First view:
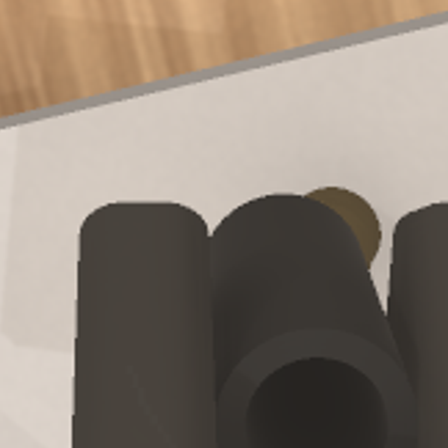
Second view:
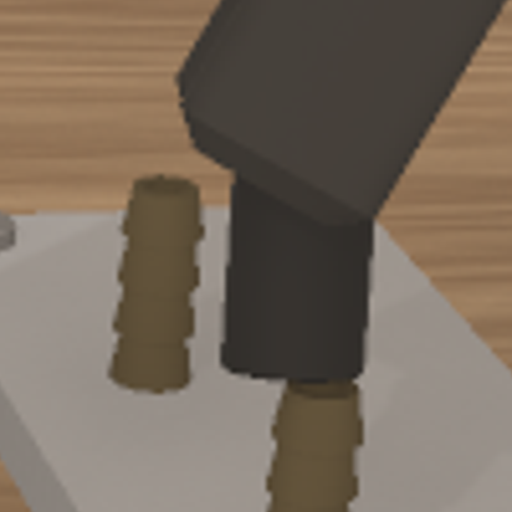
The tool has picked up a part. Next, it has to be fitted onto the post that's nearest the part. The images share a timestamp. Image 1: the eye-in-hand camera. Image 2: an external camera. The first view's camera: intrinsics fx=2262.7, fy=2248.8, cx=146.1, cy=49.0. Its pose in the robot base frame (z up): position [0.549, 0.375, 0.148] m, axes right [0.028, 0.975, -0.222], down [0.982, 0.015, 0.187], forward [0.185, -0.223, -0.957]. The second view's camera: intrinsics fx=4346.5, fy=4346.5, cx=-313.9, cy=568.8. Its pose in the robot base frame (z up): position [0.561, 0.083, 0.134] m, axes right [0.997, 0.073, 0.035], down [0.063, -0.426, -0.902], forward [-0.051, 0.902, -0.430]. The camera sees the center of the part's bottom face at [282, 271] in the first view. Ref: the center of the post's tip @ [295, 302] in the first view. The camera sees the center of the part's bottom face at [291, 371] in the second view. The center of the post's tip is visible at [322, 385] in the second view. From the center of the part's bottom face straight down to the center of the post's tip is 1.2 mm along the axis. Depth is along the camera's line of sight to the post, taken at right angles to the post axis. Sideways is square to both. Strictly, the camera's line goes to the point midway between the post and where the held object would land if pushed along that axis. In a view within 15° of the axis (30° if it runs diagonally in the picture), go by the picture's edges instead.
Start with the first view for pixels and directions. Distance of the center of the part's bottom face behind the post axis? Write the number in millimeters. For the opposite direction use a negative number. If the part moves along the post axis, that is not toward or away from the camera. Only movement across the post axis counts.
-1.7
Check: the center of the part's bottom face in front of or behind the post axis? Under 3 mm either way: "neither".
neither
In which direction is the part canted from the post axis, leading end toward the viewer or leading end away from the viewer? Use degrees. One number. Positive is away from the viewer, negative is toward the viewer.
7
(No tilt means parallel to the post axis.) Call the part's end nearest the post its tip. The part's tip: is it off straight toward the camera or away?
Away, by 7°.
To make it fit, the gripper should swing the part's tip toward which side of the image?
Right
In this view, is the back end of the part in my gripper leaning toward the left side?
No
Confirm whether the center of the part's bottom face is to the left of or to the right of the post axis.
left
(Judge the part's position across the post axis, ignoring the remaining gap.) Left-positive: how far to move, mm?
-1.6 mm
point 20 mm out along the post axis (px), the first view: [232, 418]
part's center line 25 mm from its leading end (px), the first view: [313, 412]
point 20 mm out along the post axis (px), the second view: [352, 102]
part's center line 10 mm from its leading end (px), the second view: [301, 222]
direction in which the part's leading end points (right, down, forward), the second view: [-0.04, 0.98, 0.22]
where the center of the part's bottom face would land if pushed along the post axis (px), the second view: [290, 386]
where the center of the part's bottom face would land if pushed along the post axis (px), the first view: [285, 266]
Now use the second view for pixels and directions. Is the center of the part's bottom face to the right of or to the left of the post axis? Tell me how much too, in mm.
left, 2.1 mm
